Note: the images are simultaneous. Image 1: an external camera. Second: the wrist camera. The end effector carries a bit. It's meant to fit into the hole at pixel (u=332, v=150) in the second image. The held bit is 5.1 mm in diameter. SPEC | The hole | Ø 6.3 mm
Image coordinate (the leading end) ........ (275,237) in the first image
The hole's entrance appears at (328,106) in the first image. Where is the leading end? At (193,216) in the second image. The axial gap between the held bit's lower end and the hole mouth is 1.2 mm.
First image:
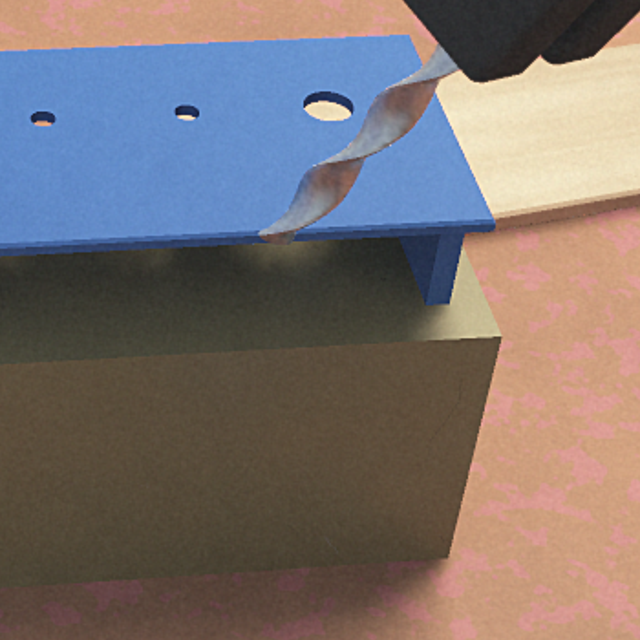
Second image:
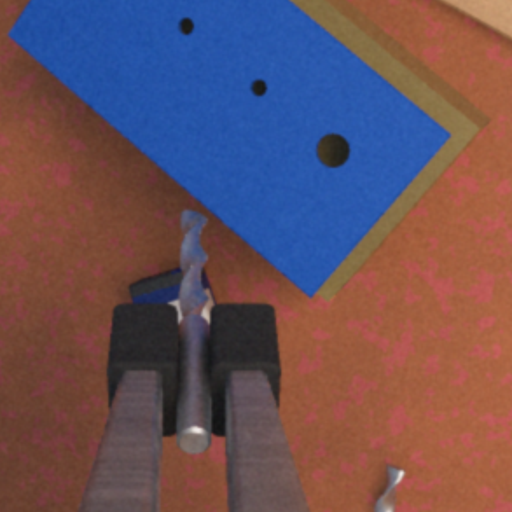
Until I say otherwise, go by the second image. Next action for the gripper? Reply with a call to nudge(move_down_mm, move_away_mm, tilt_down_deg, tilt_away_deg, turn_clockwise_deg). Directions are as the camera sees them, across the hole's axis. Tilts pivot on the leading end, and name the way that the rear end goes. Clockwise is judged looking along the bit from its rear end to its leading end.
nudge(-2.0, -29.0, -28, 7, 0)
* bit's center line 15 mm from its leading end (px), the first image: (355,152)
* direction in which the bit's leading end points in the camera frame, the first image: [-0.50, 0.61, 0.62]
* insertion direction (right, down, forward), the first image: [-0.03, 0.77, 0.64]
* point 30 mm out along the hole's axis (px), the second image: (296,164)
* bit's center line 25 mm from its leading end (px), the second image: (193,291)
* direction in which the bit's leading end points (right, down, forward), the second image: [0.00, -0.57, 0.82]
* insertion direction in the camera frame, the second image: [0.31, -0.19, 0.93]
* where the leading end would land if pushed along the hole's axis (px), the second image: (195,215)
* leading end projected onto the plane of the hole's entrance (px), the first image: (274,245)
